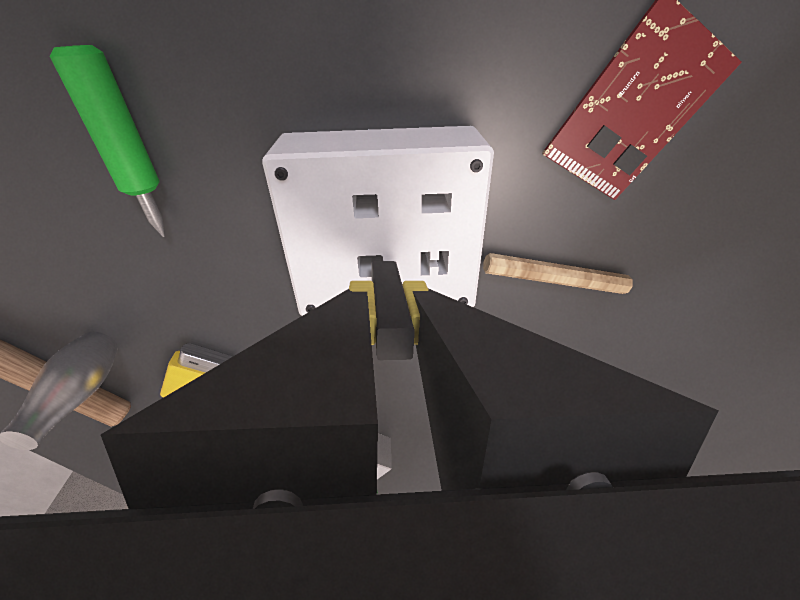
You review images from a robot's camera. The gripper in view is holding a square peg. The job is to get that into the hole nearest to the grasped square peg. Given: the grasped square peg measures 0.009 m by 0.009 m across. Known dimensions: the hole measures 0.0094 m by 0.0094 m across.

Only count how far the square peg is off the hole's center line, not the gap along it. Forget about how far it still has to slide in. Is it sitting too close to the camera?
No
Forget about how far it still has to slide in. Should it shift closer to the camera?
Yes
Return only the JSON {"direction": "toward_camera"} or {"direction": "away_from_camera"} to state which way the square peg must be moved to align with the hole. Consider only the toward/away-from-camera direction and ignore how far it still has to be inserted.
{"direction": "toward_camera"}
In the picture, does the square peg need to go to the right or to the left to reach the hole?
It needs to go to the left.
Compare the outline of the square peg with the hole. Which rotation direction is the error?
Clockwise
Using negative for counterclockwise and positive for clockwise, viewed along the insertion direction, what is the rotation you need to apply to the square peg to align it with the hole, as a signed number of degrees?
-4.6°
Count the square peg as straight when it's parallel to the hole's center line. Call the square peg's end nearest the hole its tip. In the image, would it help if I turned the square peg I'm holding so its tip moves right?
Yes
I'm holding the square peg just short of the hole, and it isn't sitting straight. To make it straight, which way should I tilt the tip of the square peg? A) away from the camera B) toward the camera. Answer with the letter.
B
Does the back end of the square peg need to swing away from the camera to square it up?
Yes
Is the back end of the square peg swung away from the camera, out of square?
No
